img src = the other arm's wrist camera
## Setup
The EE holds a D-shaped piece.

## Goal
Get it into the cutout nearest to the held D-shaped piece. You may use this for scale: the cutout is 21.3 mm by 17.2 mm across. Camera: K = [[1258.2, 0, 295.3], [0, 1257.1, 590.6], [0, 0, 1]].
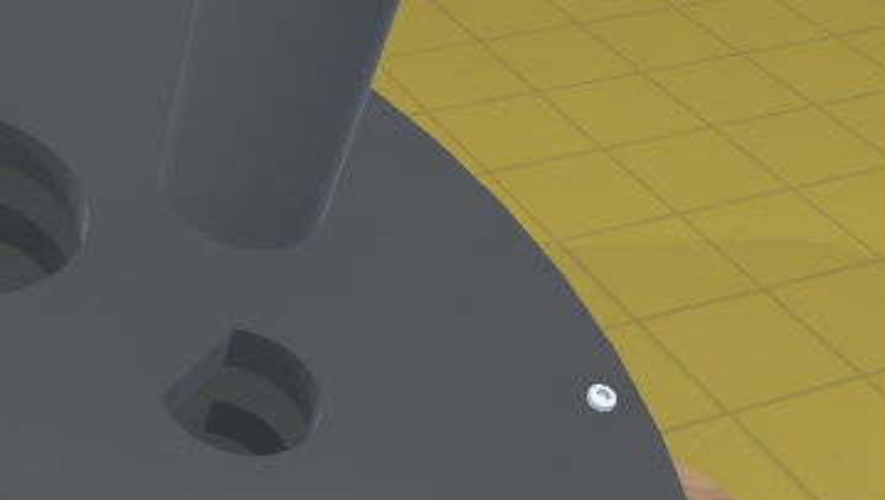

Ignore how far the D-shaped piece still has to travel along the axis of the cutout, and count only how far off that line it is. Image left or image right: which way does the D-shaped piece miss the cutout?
Image left

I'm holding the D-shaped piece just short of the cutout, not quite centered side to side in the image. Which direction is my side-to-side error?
Leftward.

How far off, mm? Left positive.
6.7 mm

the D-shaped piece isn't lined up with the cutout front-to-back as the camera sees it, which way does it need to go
forward, toward the camera

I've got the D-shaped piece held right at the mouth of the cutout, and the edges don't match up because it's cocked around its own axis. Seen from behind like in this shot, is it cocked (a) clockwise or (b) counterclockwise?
a

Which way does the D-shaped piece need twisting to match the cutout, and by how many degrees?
Counterclockwise, 10.6°

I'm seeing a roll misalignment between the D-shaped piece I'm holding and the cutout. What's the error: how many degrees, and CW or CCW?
10.6° CW
